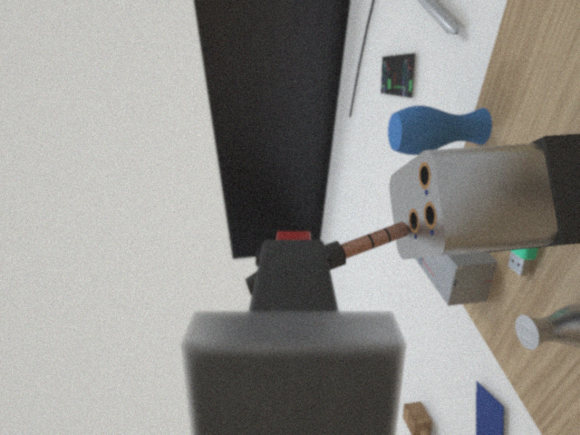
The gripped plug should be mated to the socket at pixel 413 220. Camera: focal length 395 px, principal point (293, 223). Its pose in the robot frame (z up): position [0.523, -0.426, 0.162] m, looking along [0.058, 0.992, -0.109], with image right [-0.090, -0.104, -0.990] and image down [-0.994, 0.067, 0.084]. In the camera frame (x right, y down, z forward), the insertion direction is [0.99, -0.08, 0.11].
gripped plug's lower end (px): (406, 227)
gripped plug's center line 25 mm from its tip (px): (351, 248)
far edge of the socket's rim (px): (410, 221)
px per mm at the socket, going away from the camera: 1.0
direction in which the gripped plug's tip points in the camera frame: [0.93, -0.33, 0.15]
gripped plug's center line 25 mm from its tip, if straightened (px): (348, 233)
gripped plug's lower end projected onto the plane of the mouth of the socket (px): (408, 227)

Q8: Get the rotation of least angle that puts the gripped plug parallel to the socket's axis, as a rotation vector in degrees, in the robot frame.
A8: [-2, 15, 0]

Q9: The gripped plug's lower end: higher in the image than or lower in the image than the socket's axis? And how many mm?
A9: lower, 2.6 mm

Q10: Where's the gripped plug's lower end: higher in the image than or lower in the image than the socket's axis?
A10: lower

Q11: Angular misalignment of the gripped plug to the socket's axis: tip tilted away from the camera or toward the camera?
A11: away

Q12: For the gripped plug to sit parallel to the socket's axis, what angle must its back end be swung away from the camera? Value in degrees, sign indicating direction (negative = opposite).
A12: 2.2

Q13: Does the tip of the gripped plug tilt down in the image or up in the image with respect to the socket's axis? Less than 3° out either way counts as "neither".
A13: up

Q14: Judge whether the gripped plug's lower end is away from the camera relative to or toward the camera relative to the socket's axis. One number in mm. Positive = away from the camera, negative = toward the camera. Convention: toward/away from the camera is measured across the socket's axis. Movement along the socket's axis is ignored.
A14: 6.5

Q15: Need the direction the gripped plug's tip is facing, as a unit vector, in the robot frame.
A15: [0.25, 0.03, -0.97]

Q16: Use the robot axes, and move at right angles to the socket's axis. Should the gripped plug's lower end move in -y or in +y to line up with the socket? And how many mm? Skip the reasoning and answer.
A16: -y, 6.6 mm
